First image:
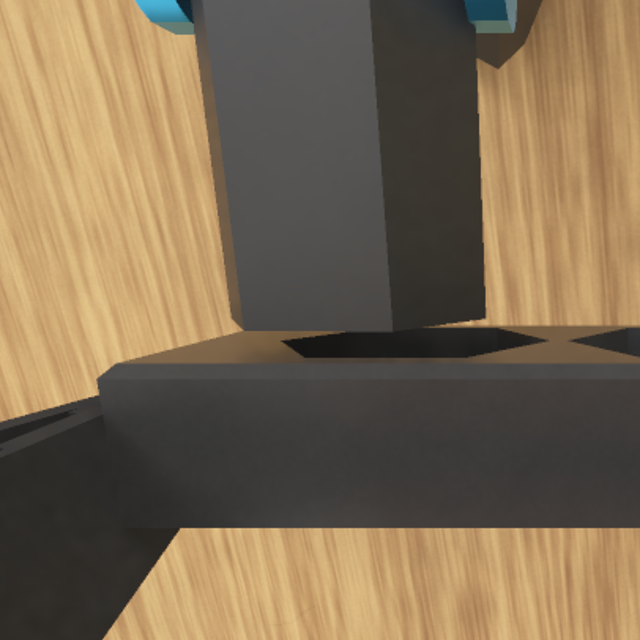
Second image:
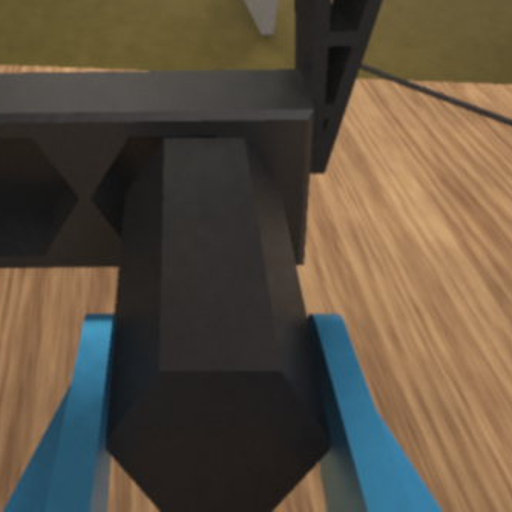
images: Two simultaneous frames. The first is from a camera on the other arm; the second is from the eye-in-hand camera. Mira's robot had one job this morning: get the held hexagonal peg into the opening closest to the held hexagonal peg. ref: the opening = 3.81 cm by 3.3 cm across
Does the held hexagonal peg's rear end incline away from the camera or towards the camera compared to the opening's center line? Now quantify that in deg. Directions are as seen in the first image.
Away, 0.1°
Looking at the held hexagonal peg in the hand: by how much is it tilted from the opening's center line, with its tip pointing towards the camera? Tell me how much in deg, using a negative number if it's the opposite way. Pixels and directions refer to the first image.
0.1
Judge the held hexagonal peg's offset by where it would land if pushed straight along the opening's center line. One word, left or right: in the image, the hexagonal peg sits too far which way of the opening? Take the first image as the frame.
left
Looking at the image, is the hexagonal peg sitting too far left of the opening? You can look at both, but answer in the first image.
Yes
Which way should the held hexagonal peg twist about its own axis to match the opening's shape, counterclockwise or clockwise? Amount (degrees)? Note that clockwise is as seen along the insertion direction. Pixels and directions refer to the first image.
Counterclockwise, 0.8°
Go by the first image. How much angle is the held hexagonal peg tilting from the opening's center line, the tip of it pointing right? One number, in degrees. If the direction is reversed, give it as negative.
0.0
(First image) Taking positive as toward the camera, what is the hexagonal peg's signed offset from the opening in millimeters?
+1.4 mm
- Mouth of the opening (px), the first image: (415, 340)
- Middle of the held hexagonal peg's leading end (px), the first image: (358, 318)
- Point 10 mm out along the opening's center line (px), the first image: (410, 267)
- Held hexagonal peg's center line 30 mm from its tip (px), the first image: (338, 74)
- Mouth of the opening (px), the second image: (173, 197)
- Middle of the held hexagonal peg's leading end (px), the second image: (203, 195)
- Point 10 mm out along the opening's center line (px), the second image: (173, 228)
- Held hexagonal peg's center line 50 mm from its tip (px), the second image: (215, 402)
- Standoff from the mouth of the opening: 3.4 mm
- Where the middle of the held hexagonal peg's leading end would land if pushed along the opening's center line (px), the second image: (202, 185)
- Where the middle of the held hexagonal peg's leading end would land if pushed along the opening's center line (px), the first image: (360, 343)
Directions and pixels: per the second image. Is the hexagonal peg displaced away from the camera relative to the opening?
No
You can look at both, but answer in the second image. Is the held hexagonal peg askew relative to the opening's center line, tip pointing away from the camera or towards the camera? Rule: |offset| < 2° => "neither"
neither
